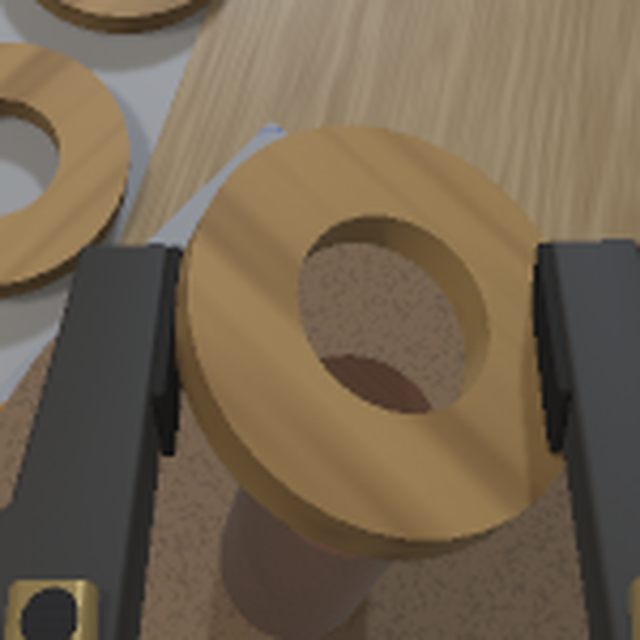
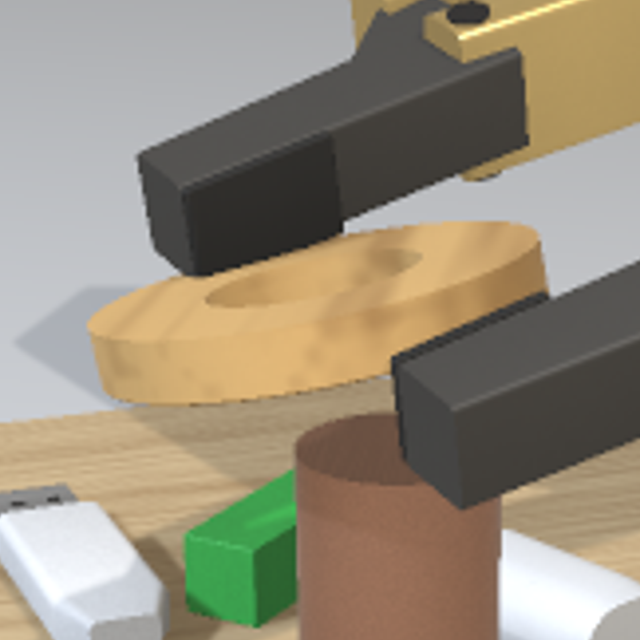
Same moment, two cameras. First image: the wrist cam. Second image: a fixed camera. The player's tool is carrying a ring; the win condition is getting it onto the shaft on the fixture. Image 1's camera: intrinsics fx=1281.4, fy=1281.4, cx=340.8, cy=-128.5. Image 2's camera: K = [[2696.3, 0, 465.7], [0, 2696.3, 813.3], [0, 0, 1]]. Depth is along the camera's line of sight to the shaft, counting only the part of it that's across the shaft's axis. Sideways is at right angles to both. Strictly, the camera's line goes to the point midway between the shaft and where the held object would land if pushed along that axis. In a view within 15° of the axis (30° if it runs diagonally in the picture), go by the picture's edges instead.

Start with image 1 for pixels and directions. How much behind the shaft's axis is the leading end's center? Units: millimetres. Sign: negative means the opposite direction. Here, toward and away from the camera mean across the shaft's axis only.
7
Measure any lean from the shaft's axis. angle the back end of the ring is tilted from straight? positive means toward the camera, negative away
-10°
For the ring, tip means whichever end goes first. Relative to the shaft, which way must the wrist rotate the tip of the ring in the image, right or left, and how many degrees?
Right, 7 degrees
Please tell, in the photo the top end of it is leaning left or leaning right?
right
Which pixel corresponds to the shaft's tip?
[352, 451]
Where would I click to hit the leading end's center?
[373, 335]
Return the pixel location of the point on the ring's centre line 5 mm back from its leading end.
[391, 314]
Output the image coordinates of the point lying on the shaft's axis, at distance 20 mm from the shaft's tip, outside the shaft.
[387, 389]
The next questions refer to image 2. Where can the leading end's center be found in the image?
[326, 341]
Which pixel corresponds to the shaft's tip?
[398, 447]
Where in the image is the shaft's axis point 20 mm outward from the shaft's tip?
[396, 249]
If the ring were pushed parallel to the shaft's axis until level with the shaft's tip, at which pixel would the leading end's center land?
[328, 462]
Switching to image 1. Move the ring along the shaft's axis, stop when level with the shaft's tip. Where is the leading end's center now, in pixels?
[353, 375]
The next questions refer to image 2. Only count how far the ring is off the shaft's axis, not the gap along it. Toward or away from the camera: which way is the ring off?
Toward the camera
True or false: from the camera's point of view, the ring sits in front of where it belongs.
True
